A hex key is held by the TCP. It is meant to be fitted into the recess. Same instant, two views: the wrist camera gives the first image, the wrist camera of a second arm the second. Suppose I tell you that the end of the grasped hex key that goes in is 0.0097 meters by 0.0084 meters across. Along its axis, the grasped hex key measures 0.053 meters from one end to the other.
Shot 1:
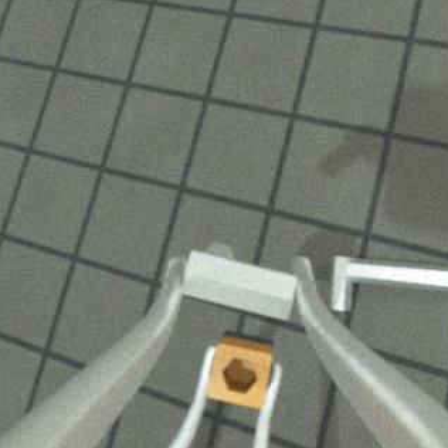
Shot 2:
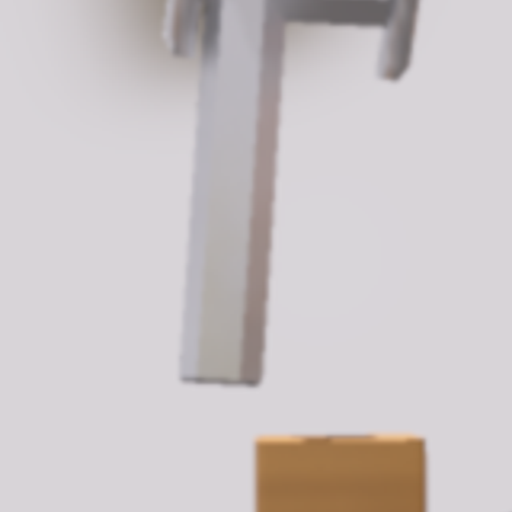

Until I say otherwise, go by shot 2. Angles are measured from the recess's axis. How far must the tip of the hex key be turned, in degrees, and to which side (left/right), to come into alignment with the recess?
4.2 degrees, right

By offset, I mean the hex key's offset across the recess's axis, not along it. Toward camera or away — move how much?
29.3 mm toward the camera.

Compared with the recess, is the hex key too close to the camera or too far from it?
Too far

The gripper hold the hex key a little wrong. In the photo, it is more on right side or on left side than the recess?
Left side
